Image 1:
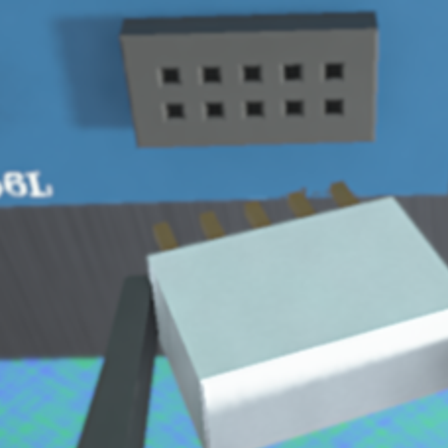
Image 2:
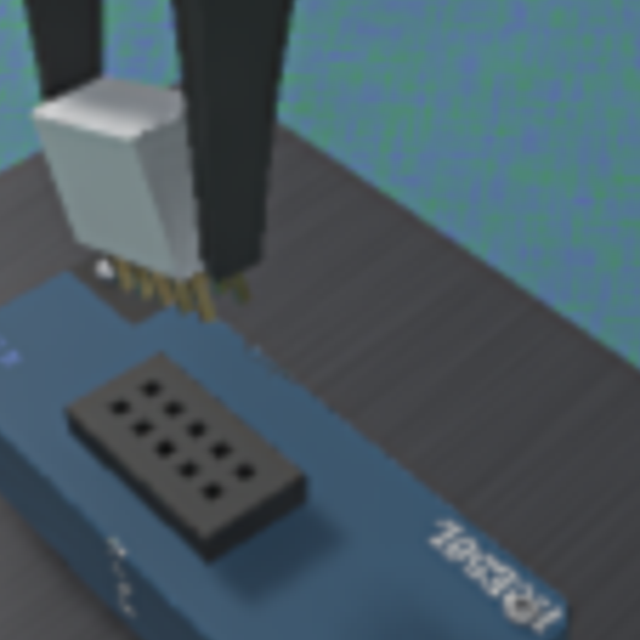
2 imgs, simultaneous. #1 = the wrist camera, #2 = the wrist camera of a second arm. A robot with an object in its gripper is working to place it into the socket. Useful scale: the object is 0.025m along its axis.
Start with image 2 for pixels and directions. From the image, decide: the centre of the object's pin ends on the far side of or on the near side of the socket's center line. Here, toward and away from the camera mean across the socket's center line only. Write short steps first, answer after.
Image 2: leading end at (183, 294), socket at (181, 438)
Image 1: leading end at (251, 225), socket at (252, 92)
Let g be the gap along the axis, d the offset away from image 2's camera, and s the offset to the right in image 2
s ≈ 3.0 mm
In image 2 it looks 17.2 mm out along the axis: 0.71 g + 0.71 d - 0.01 s = 17.2
In image 1 it looks 0.7 mm across the axis (right is positive): 0.91 d - 0.41 s = 0.7
Solving: g = 22.1 mm, d = 2.1 mm
Answer: Far side
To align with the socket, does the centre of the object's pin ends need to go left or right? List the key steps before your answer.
Leading end at (183, 294), socket at (181, 438)
Gap along the axis ≈ 22.2 mm
Pushed straight in, it lands at (203, 423)
Its miss has a component of 23.6 px right
Scale that way ≈ 7.76 px/mm
Offset = 23.6 / 7.76 = 3.0 mm
Answer: Left
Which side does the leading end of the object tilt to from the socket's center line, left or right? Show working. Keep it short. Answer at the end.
Leading end at (183, 294)
20 mm back along its center line: (132, 145)
If it were straight, that would be at (164, 163)
The difference has a component of 29.6 px left
At about 8.61 px/mm, that's 29.6 / 8.61 = 3.4 mm
Its rear end leans asin(3.4 / 20) = 10° that way, so its leading end points right
Answer: Right
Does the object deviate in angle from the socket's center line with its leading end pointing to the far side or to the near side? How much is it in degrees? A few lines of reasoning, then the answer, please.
If it were straight, the object would be seen about 49° from end-on
It's seen about 68° from end-on
Its rear end leans 68 - 49 = 19° to the far side, so its leading end points to the near side
Answer: Near side, 19°
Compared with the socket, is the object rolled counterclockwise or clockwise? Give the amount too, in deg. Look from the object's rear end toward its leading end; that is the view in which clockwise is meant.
Clockwise, 1°
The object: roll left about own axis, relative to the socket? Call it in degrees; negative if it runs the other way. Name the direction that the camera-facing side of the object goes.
1
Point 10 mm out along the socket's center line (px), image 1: (250, 136)
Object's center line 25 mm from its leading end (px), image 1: (341, 383)
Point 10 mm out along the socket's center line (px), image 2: (172, 382)
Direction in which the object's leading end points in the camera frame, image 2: [0.29, 0.87, 0.40]
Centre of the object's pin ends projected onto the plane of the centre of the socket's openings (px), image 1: (256, 118)
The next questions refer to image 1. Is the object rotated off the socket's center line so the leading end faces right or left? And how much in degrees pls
Left, 21°
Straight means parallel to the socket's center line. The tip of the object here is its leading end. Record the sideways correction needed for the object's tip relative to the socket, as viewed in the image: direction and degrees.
Right, 21°
